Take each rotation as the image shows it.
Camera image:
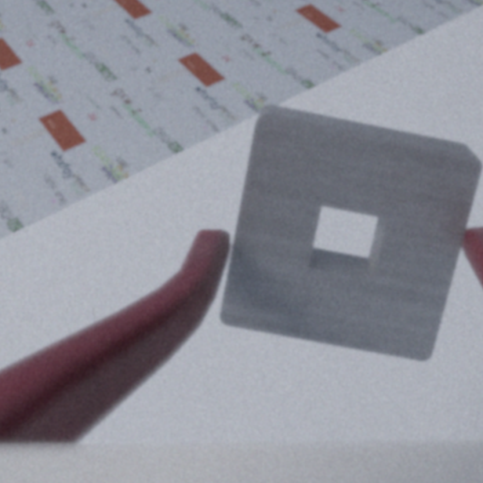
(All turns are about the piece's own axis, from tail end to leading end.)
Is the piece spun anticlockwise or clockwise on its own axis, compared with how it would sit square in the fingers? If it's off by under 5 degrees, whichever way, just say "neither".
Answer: Clockwise
